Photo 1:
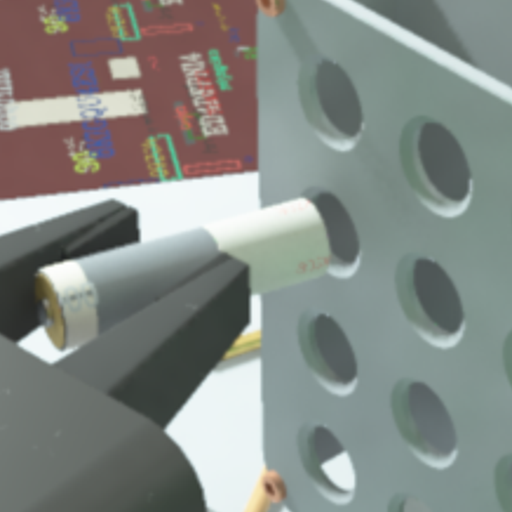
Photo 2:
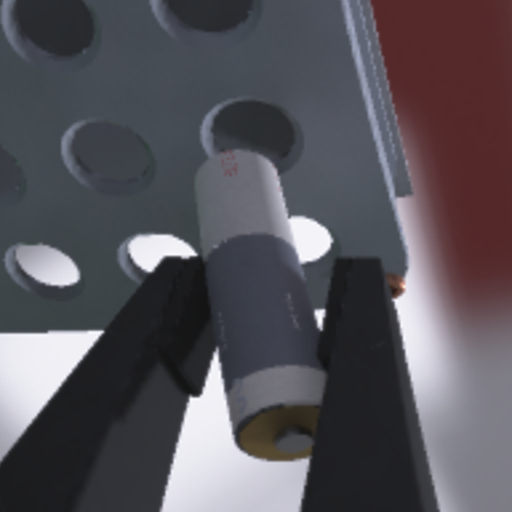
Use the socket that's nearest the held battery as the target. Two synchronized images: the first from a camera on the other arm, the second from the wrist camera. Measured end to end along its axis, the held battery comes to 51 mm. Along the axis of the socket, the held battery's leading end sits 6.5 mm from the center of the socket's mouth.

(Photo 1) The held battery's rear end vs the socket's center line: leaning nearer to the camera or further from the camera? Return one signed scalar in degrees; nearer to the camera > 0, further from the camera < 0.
-8
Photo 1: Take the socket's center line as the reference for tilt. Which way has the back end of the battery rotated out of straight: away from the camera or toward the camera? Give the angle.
Away from the camera, 8°
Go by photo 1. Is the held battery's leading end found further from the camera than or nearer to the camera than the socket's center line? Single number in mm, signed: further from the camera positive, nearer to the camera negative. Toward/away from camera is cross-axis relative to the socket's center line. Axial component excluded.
-4.7
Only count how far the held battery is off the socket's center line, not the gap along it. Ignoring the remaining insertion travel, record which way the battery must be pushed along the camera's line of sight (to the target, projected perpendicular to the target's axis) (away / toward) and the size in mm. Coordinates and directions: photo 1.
Away, 4.7 mm
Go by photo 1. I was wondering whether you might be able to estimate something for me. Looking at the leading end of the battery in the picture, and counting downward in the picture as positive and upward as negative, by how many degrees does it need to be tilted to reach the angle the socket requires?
-8°
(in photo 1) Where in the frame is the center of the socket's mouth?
[328, 232]
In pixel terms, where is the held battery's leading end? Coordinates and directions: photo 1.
[312, 237]
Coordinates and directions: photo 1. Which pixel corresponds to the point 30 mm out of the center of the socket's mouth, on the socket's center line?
[196, 293]
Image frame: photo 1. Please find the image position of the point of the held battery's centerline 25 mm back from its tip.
[185, 273]
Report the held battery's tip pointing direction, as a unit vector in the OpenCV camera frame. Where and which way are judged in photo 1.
[0.85, -0.22, 0.49]
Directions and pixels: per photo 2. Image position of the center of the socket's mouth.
[252, 139]
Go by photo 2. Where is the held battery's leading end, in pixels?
[236, 181]
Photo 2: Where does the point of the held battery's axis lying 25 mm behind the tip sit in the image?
[257, 290]
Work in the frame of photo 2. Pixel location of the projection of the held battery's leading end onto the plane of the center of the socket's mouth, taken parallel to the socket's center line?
[239, 157]
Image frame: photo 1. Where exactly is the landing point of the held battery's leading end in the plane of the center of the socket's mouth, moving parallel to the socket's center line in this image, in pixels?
[340, 224]
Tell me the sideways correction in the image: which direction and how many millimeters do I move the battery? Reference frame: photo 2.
Right, 1.8 mm
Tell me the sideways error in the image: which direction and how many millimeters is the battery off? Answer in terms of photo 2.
Left, 1.8 mm
